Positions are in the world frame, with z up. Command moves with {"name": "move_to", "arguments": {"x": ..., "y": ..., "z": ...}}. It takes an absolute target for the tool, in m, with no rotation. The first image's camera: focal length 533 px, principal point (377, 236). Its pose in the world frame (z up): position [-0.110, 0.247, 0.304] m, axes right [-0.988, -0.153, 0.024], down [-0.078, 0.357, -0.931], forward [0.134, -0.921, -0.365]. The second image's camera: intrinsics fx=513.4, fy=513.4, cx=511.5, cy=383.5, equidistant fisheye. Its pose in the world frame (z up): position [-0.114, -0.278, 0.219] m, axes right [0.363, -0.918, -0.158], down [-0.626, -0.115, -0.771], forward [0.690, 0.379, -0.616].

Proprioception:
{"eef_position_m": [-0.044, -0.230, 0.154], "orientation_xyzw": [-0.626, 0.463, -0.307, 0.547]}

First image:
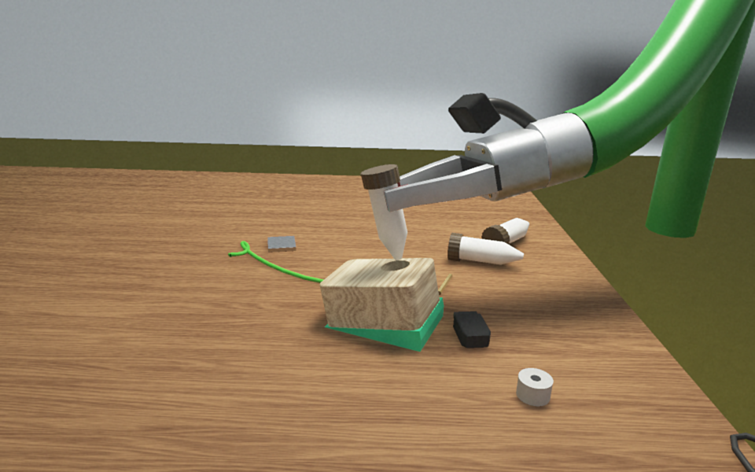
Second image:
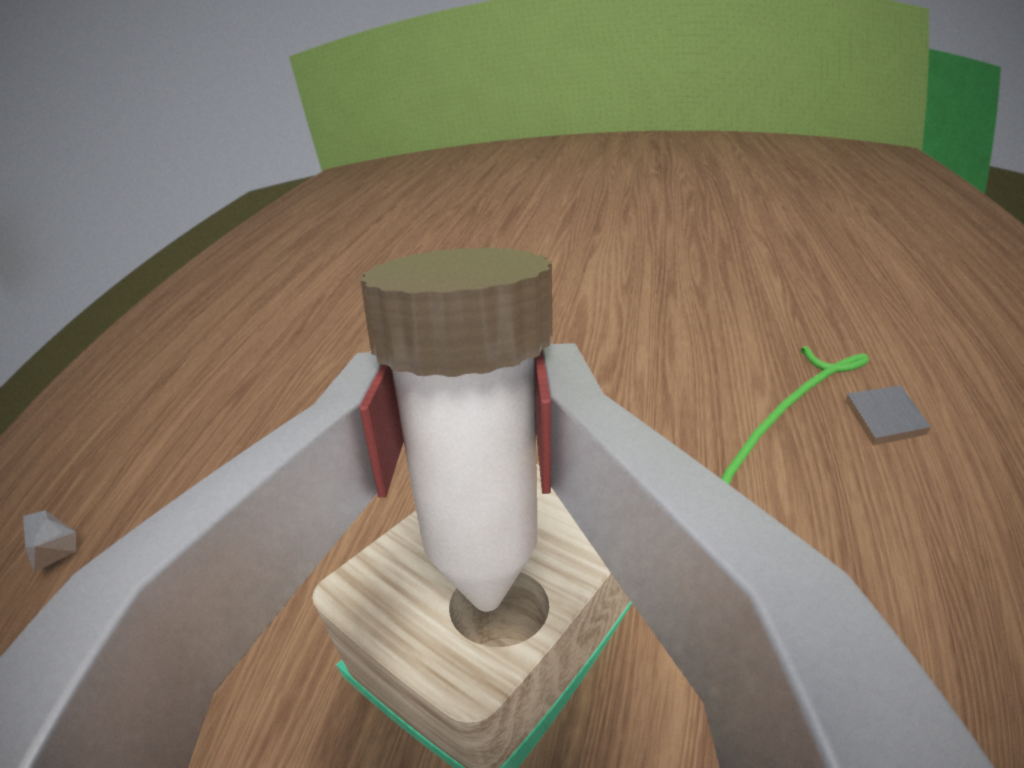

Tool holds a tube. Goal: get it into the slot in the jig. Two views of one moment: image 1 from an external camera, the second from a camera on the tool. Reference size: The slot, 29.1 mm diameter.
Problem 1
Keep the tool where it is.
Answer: {"name": "move_to", "arguments": {"x": -0.044, "y": -0.230, "z": 0.154}}
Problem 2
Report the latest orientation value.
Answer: [-0.626, 0.463, -0.307, 0.547]
